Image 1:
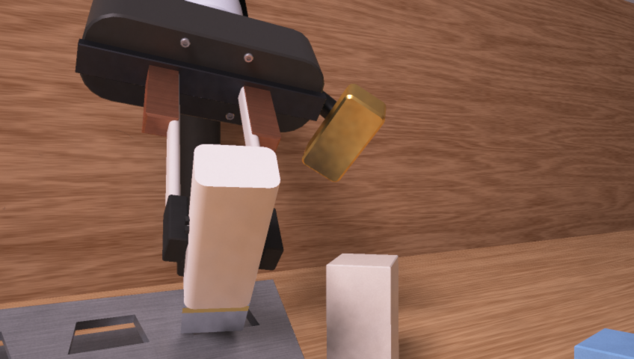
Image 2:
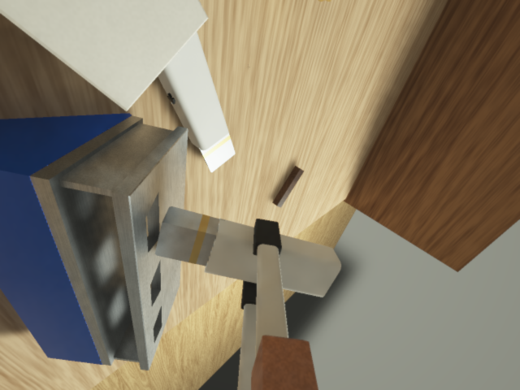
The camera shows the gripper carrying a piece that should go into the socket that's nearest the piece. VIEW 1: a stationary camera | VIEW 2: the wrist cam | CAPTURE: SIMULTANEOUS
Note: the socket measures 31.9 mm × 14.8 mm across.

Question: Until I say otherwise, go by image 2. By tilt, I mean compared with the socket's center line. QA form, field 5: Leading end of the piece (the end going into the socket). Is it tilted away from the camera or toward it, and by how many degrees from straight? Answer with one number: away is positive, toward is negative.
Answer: -8°
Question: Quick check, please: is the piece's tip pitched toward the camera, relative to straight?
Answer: Yes
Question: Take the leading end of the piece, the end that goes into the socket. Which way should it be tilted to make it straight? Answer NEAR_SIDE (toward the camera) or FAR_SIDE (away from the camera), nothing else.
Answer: FAR_SIDE
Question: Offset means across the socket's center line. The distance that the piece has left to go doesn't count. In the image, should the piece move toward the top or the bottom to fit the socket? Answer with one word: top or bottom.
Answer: top
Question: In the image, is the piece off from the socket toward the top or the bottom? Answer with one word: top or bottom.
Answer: bottom
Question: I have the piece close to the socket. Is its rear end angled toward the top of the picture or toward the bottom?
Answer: Bottom
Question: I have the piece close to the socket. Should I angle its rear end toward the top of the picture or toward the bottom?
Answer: Top
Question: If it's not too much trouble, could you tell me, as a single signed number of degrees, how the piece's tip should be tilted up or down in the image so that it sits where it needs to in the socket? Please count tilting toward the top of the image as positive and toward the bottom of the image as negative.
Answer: -3°
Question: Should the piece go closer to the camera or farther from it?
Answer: Closer
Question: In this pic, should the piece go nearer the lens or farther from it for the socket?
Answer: Nearer
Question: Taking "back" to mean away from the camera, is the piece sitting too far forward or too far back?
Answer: too far back
